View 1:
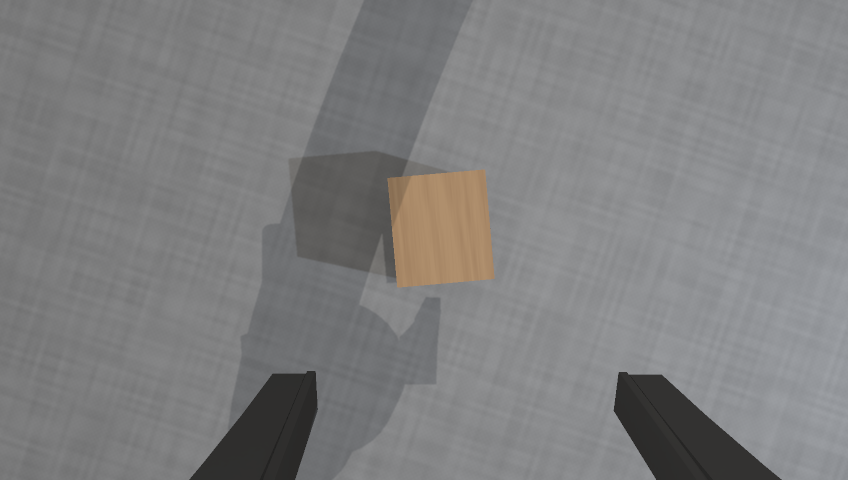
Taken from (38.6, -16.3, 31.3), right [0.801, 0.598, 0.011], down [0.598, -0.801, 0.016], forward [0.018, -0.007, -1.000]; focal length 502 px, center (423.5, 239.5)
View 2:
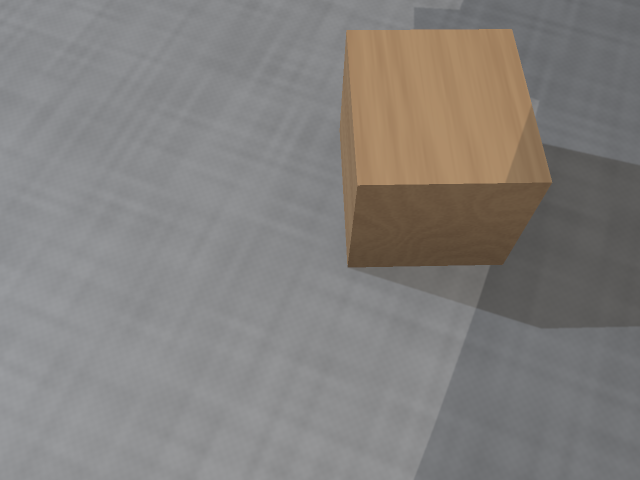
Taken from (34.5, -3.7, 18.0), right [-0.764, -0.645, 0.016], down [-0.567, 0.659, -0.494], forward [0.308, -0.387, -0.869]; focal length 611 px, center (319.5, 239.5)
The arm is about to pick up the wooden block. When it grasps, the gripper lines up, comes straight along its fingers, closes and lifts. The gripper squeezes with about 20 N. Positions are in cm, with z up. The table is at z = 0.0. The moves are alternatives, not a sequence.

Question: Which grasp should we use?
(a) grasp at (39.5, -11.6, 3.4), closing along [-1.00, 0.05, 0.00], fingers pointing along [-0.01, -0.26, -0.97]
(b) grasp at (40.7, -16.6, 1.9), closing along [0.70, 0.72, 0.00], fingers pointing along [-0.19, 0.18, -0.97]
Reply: (b)

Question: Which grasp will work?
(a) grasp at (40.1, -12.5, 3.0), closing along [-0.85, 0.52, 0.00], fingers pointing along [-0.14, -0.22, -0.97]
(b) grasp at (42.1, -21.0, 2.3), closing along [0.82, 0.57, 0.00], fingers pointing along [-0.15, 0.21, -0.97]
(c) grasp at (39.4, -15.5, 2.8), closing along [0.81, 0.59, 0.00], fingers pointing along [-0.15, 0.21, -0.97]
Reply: (c)

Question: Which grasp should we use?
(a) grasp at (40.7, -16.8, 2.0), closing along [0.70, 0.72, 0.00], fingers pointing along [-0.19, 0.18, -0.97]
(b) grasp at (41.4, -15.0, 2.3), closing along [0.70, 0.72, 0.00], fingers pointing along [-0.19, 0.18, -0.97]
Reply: (a)

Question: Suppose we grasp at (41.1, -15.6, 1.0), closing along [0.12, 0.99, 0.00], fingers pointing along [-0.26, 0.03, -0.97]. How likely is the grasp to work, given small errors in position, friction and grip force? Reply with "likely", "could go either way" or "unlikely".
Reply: unlikely

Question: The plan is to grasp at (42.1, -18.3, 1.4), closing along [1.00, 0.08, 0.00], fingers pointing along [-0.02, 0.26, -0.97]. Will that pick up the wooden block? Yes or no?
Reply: No
